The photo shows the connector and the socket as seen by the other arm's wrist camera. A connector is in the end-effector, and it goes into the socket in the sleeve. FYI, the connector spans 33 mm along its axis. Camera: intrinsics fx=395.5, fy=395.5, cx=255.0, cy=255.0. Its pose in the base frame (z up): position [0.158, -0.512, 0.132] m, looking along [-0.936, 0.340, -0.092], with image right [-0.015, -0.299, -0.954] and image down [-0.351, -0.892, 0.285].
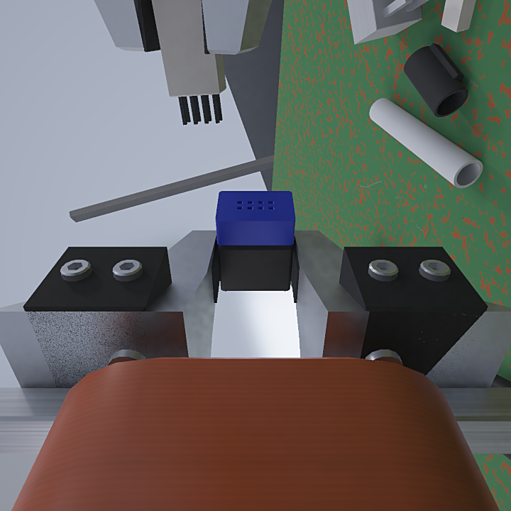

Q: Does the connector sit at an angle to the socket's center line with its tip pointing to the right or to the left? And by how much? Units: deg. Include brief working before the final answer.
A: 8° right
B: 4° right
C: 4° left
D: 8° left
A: Tip at [203, 122]
20 mm back along its center line: [187, 19]
If it were straight, that would be at [194, 20]
The difference has a component of 7.8 px to the left
At about 5.11 px/mm, that's 7.8 / 5.11 = 1.5 mm
Its tail end leans asin(1.5 / 20) = 4° that way, so its tip points to the right
Answer: B

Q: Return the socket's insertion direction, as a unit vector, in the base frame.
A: [-0.87, -0.47, 0.16]

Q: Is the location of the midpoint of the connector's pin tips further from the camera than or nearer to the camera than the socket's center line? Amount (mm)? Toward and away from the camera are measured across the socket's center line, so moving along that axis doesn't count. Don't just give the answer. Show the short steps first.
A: Tip at [203, 122], socket at [255, 205]
Gap along the axis ≈ 18.1 mm
Pushed straight in, it lands at [209, 192]
Its miss has a component of 14.2 px further from the camera
Scale that way ≈ 2.1 px/mm
Offset = 14.2 / 2.1 = 6.8 mm
Answer: Further, 6.8 mm

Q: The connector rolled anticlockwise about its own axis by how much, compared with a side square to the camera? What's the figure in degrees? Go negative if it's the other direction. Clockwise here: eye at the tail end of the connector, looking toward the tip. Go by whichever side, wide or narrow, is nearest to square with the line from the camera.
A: -18

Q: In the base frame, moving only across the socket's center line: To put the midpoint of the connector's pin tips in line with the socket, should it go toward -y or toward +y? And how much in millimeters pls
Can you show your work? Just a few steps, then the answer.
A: Move to the right ≈ 11.4 mm, along [-0.05, -0.24, -0.97]
Move further from the camera ≈ -6.8 mm, along [-0.50, 0.85, -0.19]
y: 11.4 × -0.24 + -6.8 × 0.85 = -8.5 mm
Answer: -y, 8.5 mm

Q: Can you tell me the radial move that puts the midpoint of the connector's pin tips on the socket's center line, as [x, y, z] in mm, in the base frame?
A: [2.8, -8.5, -9.8]

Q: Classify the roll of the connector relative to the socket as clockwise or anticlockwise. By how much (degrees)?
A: Clockwise, 10°

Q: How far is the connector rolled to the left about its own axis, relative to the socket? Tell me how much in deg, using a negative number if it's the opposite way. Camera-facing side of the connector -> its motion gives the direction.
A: 10

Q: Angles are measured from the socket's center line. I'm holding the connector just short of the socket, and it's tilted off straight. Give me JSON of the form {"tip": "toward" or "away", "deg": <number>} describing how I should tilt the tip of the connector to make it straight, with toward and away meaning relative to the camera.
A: {"tip": "away", "deg": 9}

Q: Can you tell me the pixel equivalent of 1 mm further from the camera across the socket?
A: 2.2

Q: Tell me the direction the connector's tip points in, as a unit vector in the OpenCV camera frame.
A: [0.09, 0.86, 0.51]

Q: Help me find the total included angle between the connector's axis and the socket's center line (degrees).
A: 10°
